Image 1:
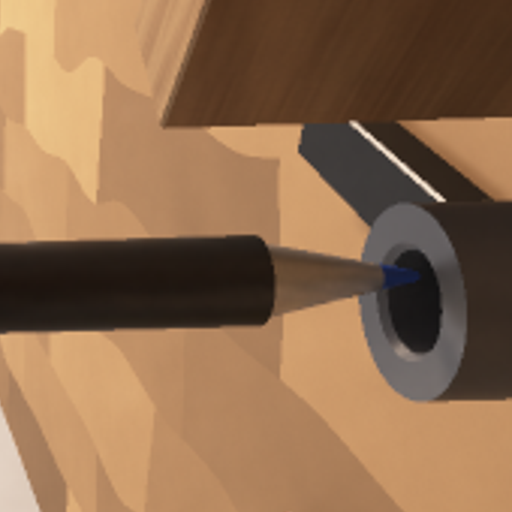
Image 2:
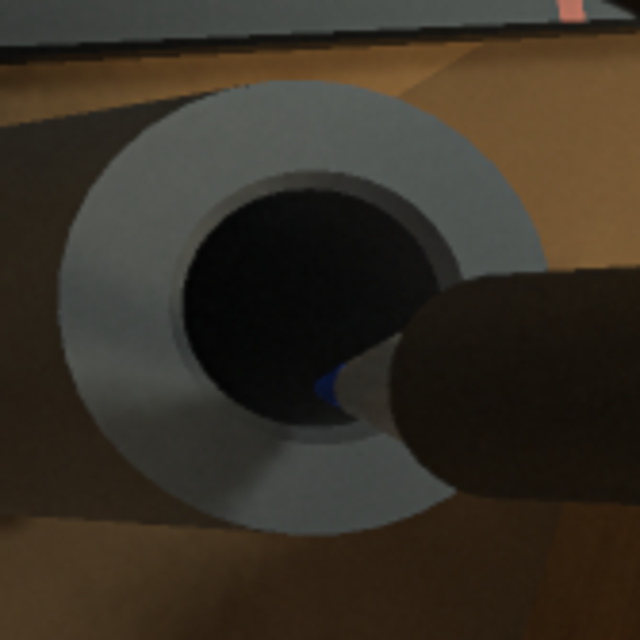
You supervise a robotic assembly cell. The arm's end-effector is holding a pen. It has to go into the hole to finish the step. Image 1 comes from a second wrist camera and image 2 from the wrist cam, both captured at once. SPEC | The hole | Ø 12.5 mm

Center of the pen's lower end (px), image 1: [417, 275]
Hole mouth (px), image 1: [407, 301]
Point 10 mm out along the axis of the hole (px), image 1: [322, 304]
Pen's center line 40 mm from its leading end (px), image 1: [73, 285]
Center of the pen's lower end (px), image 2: [325, 388]
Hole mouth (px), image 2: [325, 307]
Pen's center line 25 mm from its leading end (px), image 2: [578, 386]
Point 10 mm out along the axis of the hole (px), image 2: [418, 303]
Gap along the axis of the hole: 0 mm
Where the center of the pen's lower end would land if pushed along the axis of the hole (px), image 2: [324, 388]
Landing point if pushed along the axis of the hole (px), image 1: [418, 275]
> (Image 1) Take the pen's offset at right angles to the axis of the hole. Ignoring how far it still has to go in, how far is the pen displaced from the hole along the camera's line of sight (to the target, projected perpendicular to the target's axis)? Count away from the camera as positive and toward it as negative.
-3 mm
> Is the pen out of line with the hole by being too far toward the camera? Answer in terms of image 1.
Yes
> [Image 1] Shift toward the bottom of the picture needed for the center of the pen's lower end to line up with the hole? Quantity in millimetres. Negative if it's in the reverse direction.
+3
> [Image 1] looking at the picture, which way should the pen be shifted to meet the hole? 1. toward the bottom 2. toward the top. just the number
1
